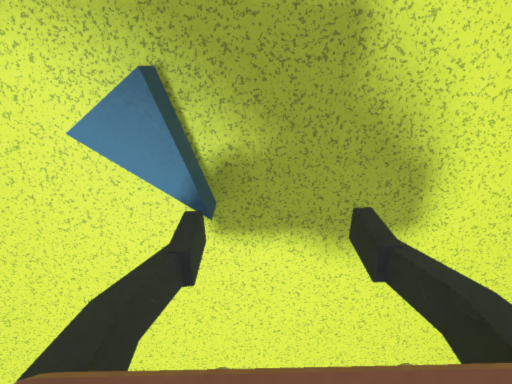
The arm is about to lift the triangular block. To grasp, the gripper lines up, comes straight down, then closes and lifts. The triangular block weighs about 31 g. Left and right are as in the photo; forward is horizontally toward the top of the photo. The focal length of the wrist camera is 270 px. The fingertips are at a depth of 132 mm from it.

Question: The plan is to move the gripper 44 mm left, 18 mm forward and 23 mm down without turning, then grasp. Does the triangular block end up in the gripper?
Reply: Yes.

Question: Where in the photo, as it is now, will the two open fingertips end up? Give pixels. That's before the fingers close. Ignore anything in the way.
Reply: (127, 175) and (260, 172)

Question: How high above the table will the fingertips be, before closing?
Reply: 7 mm

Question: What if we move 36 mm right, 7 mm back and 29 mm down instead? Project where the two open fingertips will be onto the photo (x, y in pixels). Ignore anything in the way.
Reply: (274, 210) and (394, 207)

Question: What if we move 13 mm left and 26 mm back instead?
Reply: (184, 267) and (318, 265)
